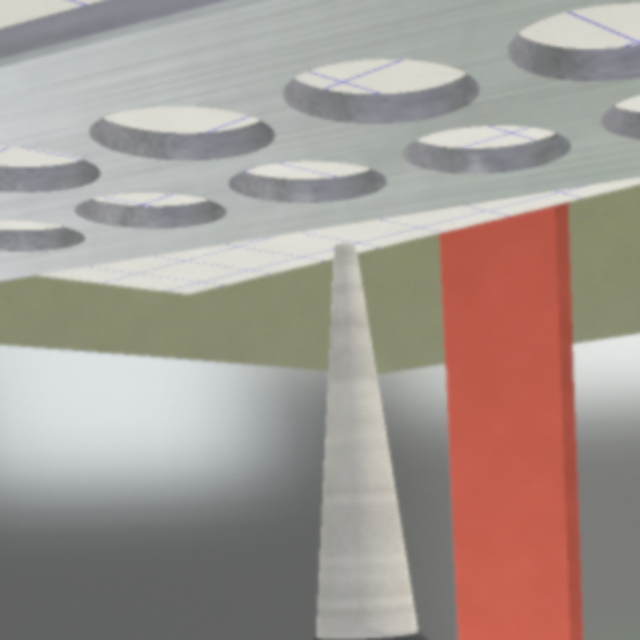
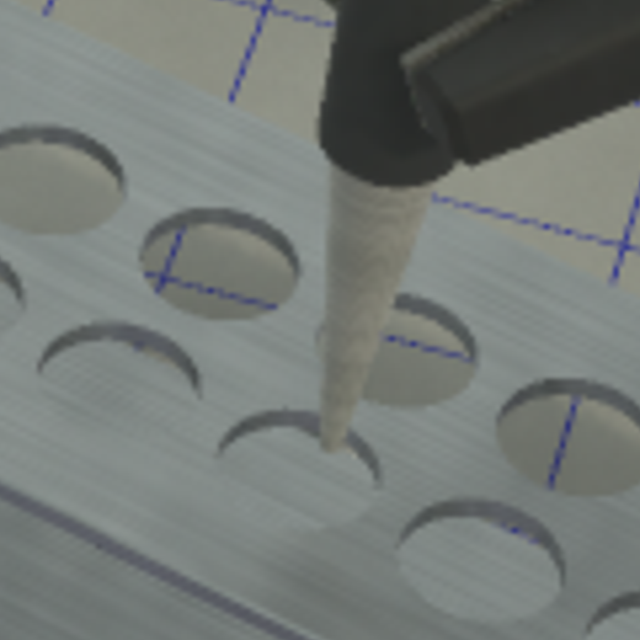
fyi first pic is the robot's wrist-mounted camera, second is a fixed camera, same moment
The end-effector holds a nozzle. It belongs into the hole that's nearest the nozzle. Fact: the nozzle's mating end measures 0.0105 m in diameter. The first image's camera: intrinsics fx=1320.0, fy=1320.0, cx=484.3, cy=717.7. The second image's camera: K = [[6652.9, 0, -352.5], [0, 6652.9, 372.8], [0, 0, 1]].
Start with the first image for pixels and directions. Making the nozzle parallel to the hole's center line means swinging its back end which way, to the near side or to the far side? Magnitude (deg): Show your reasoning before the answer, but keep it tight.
If it were straight, the nozzle would be seen about 78° from end-on
It's seen about 78° from end-on
Its back end leans 78 - 78 = 0°
=> 0 degrees
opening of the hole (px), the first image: [308, 183]
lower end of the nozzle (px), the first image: [344, 245]
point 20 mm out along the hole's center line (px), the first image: [321, 390]
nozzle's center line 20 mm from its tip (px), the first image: [356, 449]
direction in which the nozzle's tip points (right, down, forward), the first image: [-0.04, -0.99, -0.14]
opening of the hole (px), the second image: [298, 469]
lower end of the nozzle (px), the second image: [330, 445]
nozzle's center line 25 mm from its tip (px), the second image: [367, 255]
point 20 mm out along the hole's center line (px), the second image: [326, 319]
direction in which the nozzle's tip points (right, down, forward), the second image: [-0.06, 0.70, 0.71]
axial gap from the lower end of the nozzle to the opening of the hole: 6.1 mm
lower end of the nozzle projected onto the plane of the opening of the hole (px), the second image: [321, 490]
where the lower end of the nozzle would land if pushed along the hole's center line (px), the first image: [341, 181]
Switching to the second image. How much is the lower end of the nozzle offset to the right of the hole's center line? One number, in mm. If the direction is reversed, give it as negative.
2.5
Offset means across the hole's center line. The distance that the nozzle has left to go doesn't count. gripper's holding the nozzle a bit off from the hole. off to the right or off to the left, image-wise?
to the right
